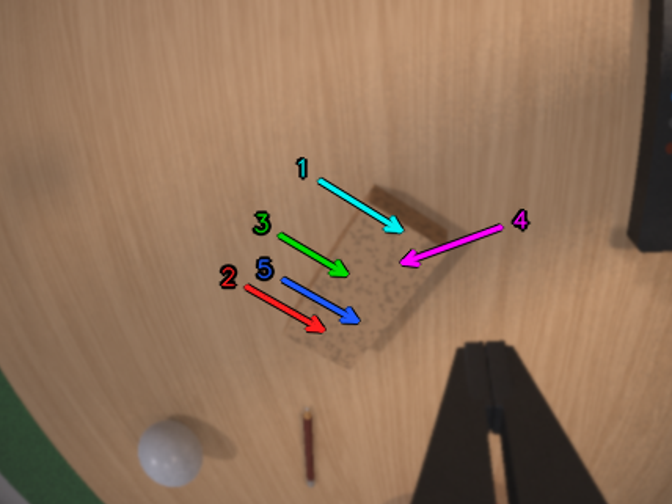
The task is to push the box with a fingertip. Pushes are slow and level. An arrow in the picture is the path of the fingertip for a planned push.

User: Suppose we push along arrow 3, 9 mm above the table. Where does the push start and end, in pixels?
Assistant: From [280, 235] to [345, 273]

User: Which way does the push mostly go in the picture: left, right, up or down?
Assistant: right

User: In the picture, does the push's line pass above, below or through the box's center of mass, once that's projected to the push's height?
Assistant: Through it

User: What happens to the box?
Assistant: It slides along with almost no turn.
